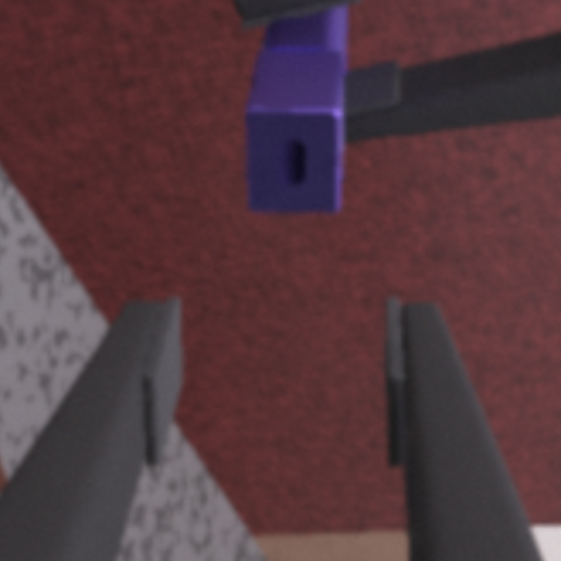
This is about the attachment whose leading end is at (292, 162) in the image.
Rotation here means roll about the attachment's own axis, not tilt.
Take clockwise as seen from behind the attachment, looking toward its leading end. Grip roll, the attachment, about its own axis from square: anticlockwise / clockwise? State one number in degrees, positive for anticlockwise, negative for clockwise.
18
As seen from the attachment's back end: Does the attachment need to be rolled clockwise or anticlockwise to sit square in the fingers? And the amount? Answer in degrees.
clockwise, 18 degrees
